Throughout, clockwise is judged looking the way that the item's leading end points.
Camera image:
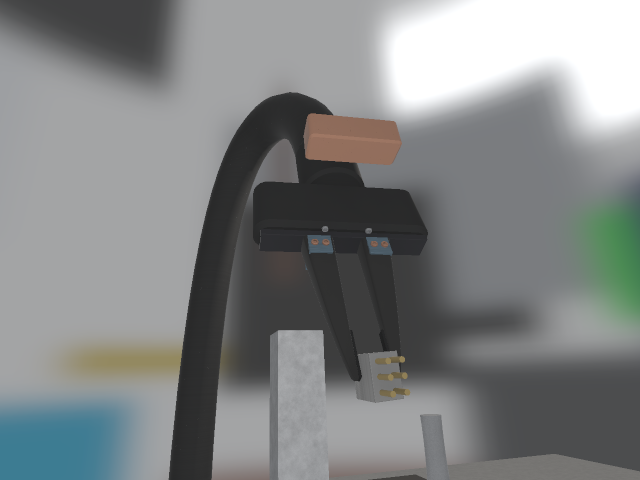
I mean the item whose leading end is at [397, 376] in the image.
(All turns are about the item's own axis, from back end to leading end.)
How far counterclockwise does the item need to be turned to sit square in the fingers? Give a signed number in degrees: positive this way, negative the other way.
4
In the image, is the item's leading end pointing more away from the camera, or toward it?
toward
